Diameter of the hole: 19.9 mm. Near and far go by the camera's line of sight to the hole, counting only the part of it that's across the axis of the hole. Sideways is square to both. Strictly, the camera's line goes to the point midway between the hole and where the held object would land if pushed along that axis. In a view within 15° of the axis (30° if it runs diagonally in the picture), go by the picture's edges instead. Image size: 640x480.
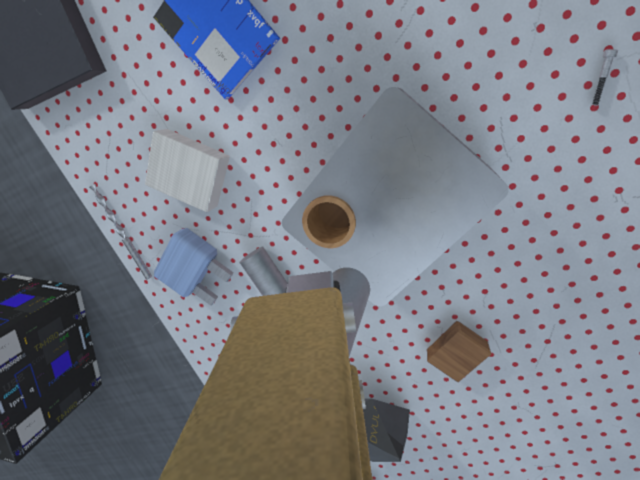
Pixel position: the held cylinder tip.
[348, 288]
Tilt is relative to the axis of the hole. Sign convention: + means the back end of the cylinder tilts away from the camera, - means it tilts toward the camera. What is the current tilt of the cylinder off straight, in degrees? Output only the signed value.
-5.1
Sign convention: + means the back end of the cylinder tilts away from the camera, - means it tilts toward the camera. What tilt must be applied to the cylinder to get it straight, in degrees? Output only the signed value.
+5.1
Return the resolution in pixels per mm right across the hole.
2.2
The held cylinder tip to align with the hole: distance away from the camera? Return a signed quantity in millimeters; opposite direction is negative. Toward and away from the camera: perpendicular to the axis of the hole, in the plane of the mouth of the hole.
-5.2
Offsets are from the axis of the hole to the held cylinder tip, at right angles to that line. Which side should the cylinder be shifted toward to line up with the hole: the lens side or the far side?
the lens side
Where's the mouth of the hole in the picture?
[328, 223]
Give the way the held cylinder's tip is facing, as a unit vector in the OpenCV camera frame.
[0.25, -0.26, 0.93]
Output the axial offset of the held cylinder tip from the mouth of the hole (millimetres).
35.7 mm
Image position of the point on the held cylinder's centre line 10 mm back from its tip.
[342, 299]
